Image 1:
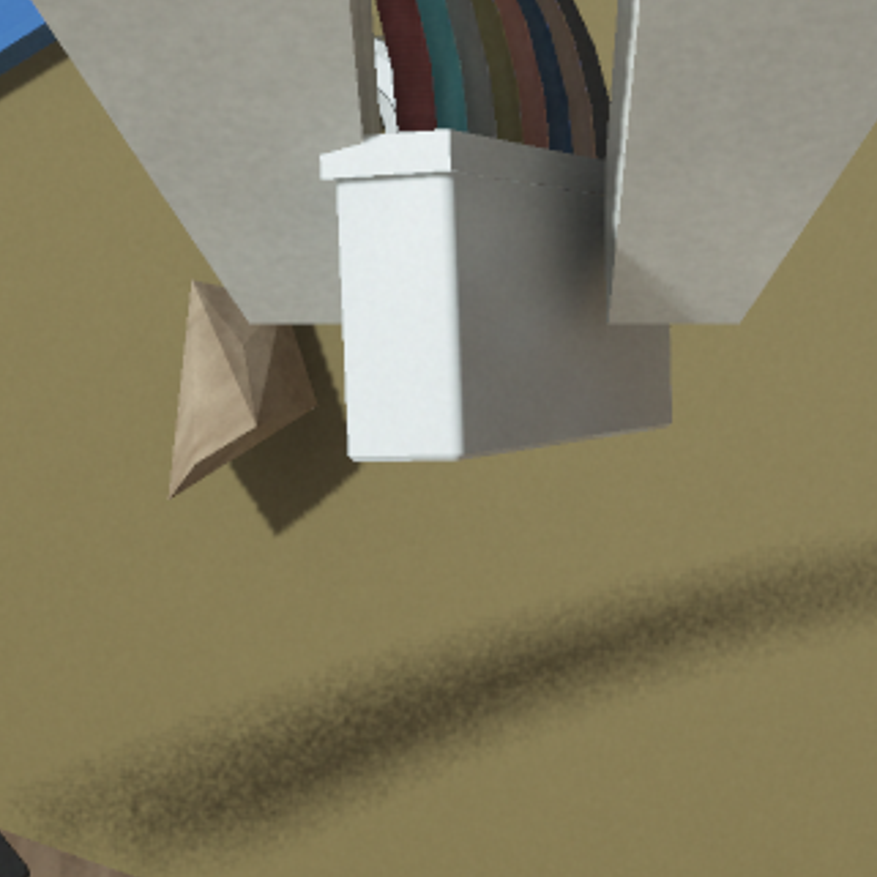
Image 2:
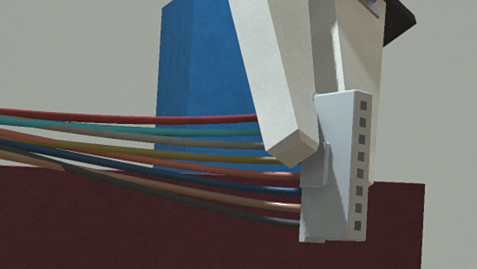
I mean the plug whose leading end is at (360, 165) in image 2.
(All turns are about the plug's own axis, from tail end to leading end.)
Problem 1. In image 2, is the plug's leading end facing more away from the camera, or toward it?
toward
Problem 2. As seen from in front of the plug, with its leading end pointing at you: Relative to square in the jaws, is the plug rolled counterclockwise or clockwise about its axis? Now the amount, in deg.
counterclockwise, 22 degrees
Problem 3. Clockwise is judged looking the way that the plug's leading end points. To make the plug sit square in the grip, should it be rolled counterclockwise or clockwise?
counterclockwise
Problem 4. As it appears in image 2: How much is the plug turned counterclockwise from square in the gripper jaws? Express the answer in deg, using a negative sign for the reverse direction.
22
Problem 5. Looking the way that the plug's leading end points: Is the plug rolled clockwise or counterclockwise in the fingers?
clockwise
